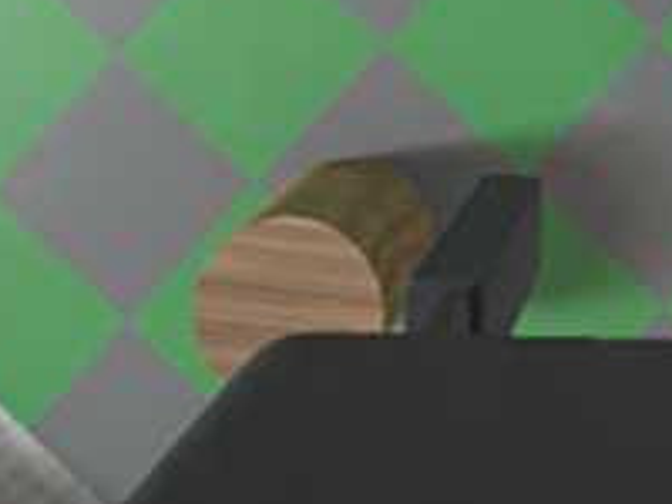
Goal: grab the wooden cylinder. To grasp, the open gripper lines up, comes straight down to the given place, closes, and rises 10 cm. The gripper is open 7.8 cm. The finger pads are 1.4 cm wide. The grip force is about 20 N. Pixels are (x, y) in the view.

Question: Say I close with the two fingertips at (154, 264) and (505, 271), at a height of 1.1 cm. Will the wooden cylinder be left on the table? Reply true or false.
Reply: false
